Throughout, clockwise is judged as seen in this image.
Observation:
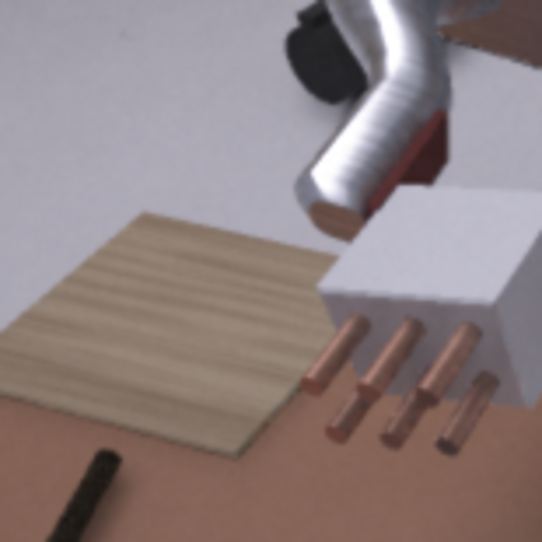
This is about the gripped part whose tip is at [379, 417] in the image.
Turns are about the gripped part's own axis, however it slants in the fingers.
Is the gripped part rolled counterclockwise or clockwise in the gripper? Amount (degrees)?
Counterclockwise, 19°
